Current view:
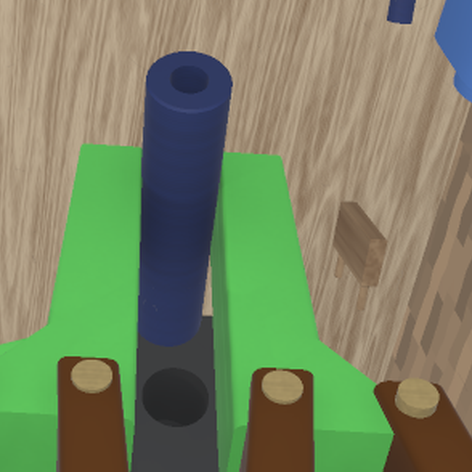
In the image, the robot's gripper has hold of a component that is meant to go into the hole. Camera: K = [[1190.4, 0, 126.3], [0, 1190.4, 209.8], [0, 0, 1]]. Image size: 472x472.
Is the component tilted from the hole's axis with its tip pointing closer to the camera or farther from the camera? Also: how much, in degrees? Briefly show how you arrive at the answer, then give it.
If it were straight, the component would be seen about 34° from end-on
It's seen about 34° from end-on
Its back end leans 34 - 34 = 0°
Answer: 0°
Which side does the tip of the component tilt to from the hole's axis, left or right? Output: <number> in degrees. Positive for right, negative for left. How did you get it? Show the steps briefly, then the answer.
Tip at (167, 317)
50 mm back along its center line: (187, 103)
If it were straight, that would be at (202, 102)
The difference has a component of 14.4 px left
At about 7.75 px/mm, that's 14.4 / 7.75 = 1.9 mm
Its back end leans asin(1.9 / 50) = 2° that way, so its tip points right
Answer: 2
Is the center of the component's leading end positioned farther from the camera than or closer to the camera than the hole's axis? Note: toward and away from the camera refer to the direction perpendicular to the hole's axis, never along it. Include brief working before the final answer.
Tip at (167, 317), hole at (175, 397)
Gap along the axis ≈ 17.9 mm
Pushed straight in, it lands at (157, 375)
Its miss has a component of 18.4 px farther from the camera
Scale that way ≈ 5.02 px/mm
Offset = 18.4 / 5.02 = 3.7 mm
Answer: Farther
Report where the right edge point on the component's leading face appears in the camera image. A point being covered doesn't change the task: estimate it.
(200, 323)
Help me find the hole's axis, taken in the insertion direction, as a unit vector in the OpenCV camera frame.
[-0.06, 0.63, 0.78]
